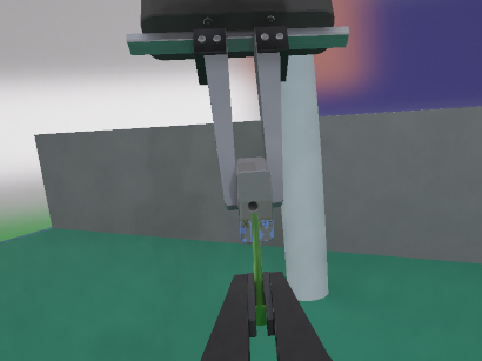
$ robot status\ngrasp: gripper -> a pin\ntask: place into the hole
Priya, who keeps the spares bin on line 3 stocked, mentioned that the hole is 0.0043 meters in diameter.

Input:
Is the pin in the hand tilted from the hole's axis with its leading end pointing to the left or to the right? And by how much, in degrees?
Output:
Right, 2 degrees

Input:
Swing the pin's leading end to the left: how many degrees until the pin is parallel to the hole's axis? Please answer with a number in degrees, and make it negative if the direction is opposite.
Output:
2

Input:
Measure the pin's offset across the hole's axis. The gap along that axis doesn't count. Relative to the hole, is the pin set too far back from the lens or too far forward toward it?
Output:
Too far forward toward the lens, 1.2 mm.

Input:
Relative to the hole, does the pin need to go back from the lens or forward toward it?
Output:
Back from the lens, 1.2 mm.

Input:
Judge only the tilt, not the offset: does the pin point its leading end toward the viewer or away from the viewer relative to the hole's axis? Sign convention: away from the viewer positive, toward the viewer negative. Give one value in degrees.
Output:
-3

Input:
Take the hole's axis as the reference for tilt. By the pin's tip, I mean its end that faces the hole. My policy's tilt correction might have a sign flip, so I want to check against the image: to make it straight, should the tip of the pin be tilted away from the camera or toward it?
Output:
The tip should be tilted away from the camera.
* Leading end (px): (254,212)
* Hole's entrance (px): (253,206)
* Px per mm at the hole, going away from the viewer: 2.1
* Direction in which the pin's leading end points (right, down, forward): [-0.07, -0.41, 0.91]
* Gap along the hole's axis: 10.7 mm
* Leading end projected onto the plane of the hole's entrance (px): (252,204)
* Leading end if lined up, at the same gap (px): (254,214)
